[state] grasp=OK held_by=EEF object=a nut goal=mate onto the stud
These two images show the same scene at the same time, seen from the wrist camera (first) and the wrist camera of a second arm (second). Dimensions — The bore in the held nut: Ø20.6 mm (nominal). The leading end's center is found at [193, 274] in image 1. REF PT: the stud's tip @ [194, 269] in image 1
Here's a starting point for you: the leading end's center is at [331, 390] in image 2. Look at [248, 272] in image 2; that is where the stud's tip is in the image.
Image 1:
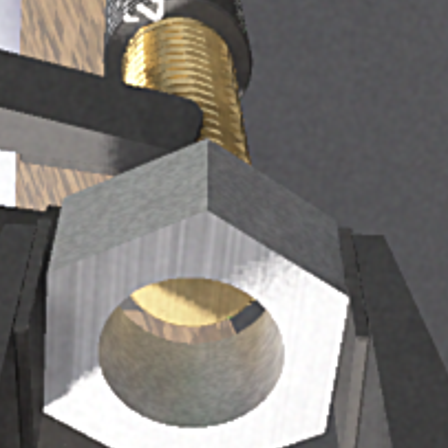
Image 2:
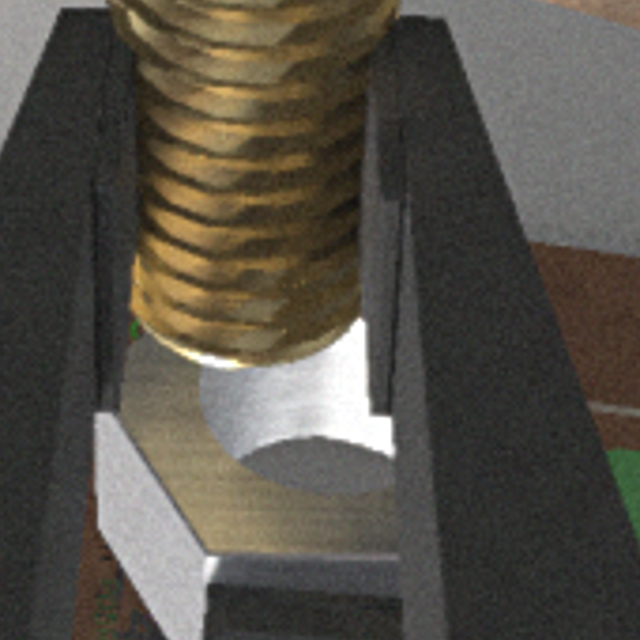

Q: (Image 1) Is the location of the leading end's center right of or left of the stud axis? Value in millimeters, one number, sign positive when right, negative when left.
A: -0.2

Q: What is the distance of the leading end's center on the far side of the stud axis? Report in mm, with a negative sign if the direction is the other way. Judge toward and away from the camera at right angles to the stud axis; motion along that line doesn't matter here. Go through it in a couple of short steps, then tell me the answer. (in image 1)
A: Image 1: leading end at [193, 274], stud at [194, 269]
Image 2: leading end at [331, 390], stud at [248, 272]
Let g be the gap along the axis, d the offset away from image 1's camera, and s the offset to the right in image 1
s ≈ -0.2 mm
In image 1 it looks 0.6 mm out along the axis: 0.53 g + 0.85 d = 0.6
In image 2 it looks 8.9 mm out along the axis: 0.67 g - 0.11 d - 0.73 s = 8.9
Solving: g = 12.0 mm, d = -6.7 mm
Answer: -6.7

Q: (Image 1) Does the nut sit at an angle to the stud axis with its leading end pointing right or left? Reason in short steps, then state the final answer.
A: Leading end at [193, 274]
10 mm back along its center line: [192, 320]
If it were straight, that would be at [197, 320]
The difference has a component of 5.1 px left
At about 8.73 px/mm, that's 5.1 / 8.73 = 0.6 mm
Its back end leans asin(0.6 / 10) = 3° that way, so its leading end points right
Answer: right
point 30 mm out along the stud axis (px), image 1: [206, 409]
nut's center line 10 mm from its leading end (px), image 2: [325, 475]
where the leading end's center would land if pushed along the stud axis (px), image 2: [338, 286]
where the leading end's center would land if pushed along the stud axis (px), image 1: [189, 225]

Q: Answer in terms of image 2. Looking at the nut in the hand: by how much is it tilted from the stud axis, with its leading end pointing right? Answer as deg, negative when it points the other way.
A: 0
